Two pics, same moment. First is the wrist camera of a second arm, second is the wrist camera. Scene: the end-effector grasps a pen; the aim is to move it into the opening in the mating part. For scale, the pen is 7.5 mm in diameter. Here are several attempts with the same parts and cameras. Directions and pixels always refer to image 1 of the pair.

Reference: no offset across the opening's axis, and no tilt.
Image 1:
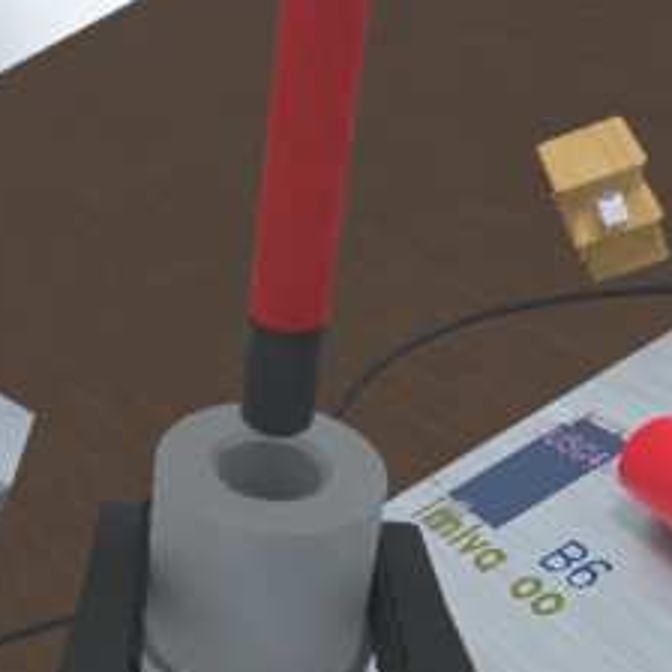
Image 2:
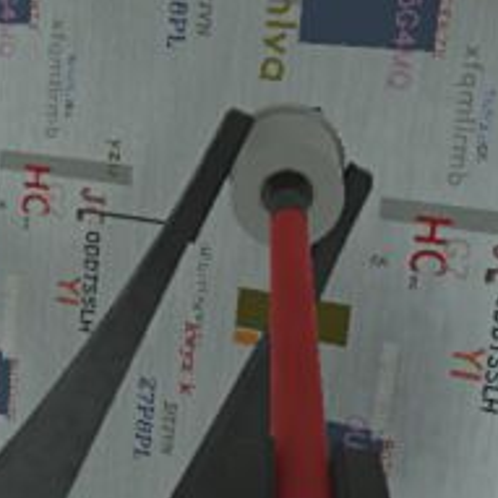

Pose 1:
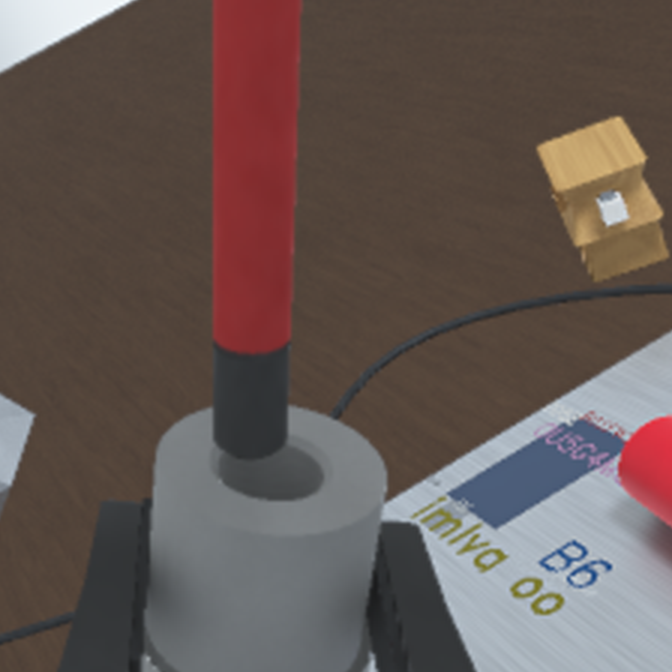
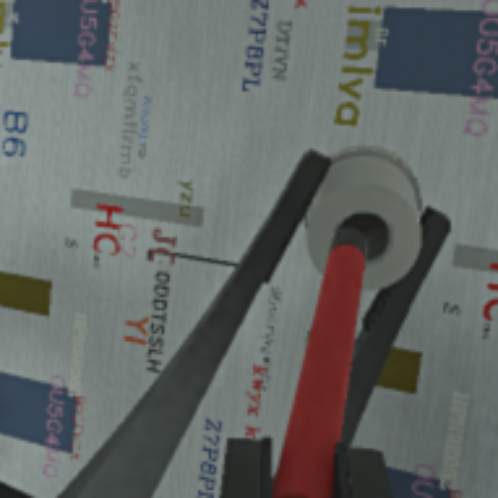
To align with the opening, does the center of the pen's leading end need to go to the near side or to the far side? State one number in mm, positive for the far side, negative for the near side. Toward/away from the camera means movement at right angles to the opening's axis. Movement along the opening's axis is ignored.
1.6
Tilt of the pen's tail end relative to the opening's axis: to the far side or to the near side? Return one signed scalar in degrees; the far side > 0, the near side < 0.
0.2
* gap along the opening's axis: 3.2 mm

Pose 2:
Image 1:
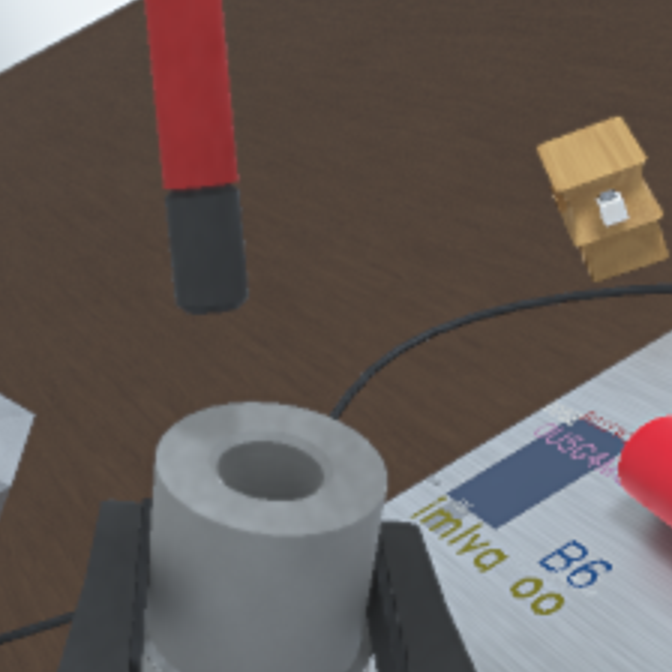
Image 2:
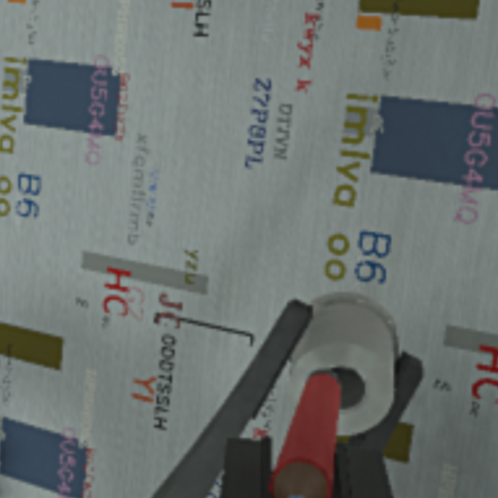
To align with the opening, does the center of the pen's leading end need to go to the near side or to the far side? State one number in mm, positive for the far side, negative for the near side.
-5.6
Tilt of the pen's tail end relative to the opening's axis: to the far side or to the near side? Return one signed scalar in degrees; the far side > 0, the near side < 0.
18.9
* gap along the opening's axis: 14.5 mm

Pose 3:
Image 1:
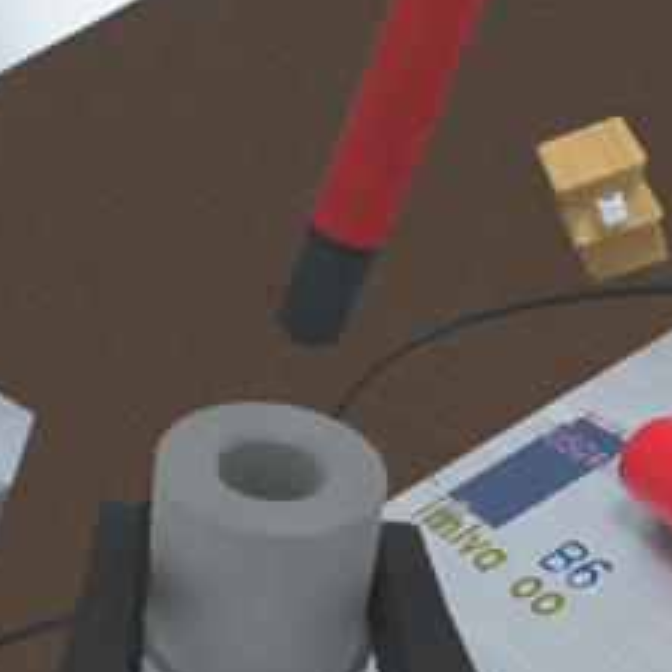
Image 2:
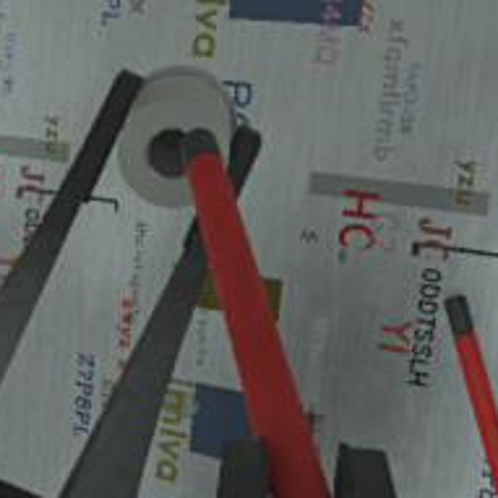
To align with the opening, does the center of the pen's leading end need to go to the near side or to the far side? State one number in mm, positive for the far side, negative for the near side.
-8.4
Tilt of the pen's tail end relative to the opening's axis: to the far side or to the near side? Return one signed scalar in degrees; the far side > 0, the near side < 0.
-1.5
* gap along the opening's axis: 11.4 mm
